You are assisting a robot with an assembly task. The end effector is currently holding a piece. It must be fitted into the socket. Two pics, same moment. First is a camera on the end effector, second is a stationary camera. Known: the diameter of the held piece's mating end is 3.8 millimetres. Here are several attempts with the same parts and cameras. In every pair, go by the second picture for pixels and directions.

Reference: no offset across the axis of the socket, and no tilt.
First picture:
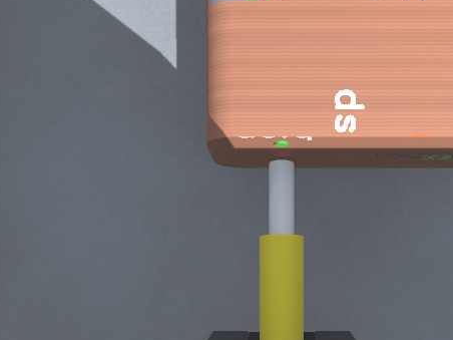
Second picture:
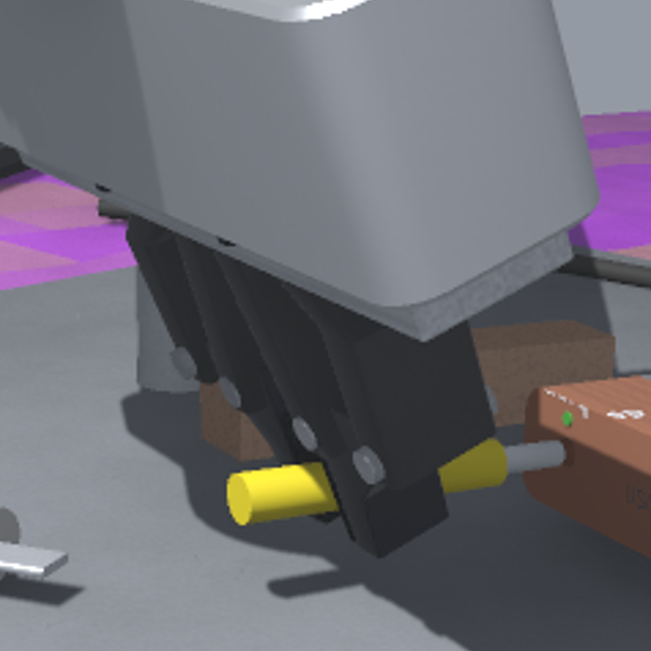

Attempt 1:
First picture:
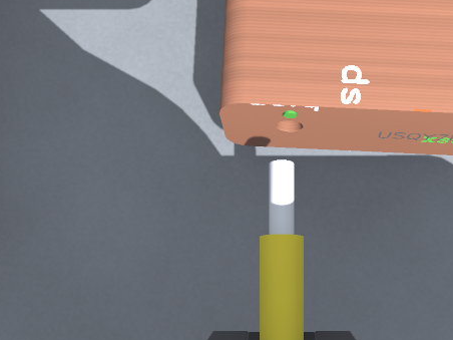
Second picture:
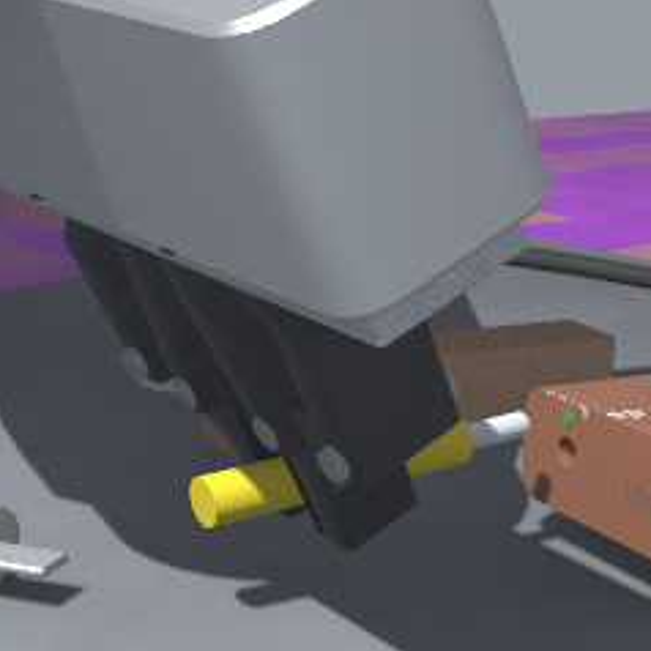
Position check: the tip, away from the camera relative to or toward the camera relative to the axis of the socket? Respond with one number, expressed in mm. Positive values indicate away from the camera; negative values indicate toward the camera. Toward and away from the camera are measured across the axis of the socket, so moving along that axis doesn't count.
-0.8
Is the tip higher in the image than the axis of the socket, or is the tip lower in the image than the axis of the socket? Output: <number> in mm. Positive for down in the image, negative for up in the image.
-4.8
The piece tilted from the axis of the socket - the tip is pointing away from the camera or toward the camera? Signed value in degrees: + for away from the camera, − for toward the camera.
1

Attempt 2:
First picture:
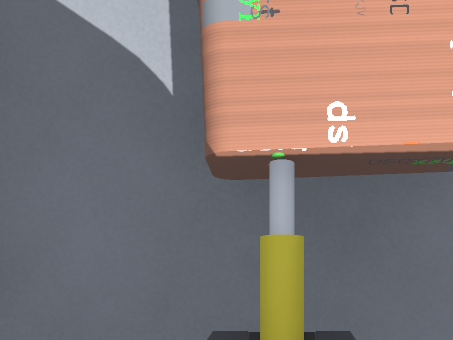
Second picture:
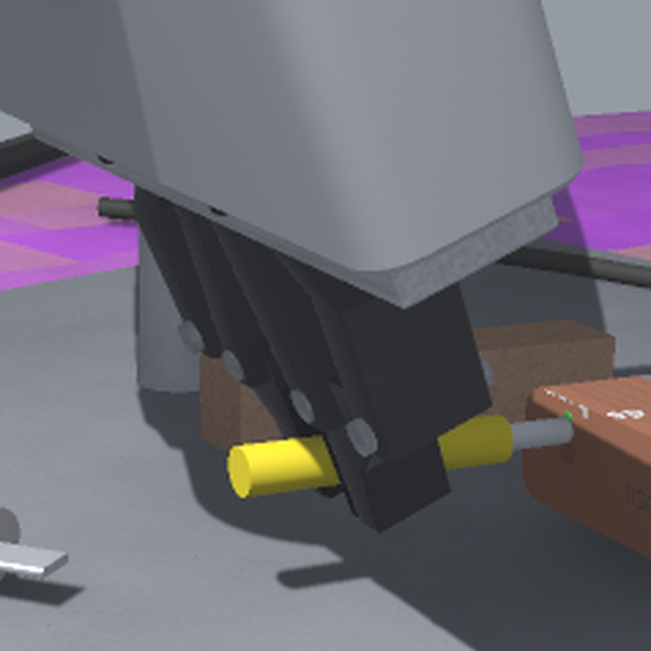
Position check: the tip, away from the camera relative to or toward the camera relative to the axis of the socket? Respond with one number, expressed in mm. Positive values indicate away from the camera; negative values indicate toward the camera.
-1.8
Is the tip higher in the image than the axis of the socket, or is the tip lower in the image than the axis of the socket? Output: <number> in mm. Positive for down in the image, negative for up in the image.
-3.1
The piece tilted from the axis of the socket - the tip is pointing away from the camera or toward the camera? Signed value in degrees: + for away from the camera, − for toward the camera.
-2

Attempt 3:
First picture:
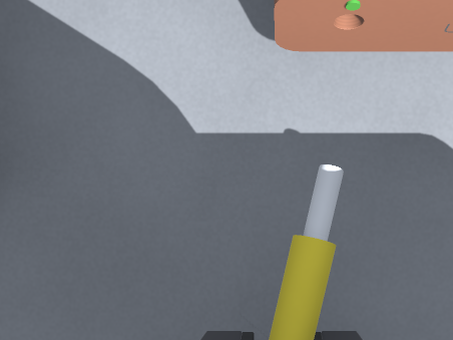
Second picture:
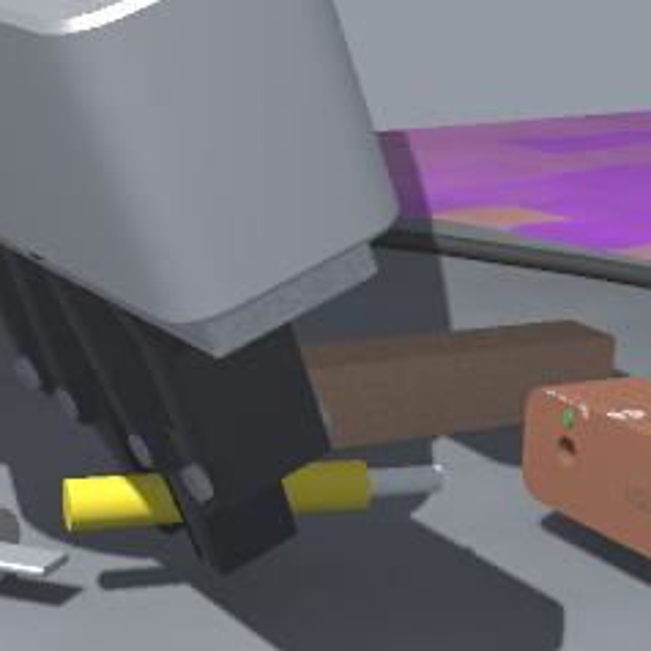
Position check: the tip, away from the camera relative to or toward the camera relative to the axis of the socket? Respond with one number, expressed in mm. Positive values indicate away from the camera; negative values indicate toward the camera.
2.8
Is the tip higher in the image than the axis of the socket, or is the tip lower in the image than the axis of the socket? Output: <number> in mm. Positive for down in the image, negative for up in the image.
1.1
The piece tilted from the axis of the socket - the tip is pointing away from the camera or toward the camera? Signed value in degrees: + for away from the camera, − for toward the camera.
-13

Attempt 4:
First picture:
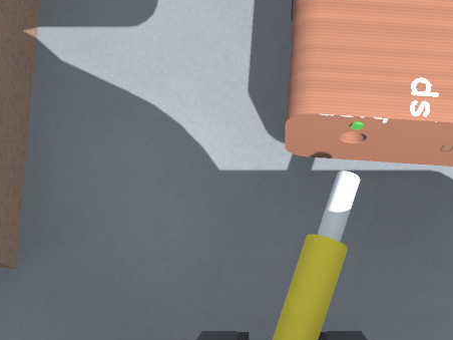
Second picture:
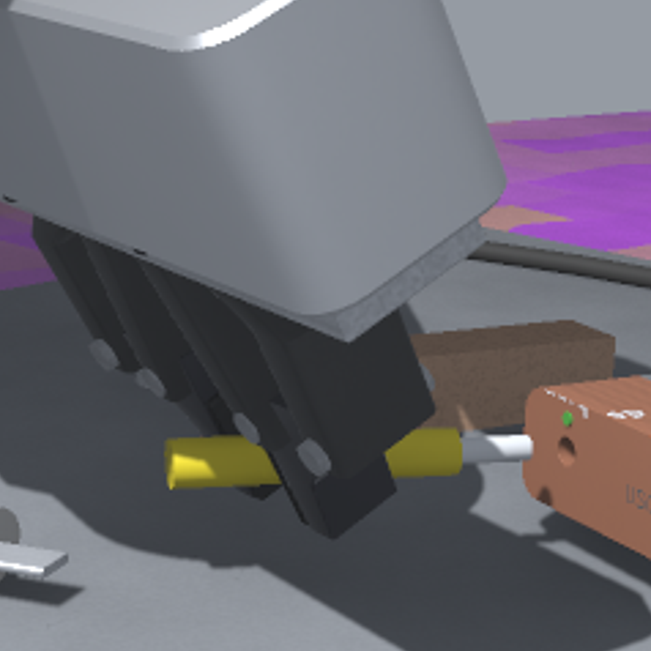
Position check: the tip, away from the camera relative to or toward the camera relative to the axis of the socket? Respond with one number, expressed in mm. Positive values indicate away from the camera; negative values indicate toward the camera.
-0.1
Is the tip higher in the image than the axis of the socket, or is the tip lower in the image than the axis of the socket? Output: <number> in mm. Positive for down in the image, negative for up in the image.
-1.3
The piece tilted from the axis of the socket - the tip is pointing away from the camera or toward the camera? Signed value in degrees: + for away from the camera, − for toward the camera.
-14
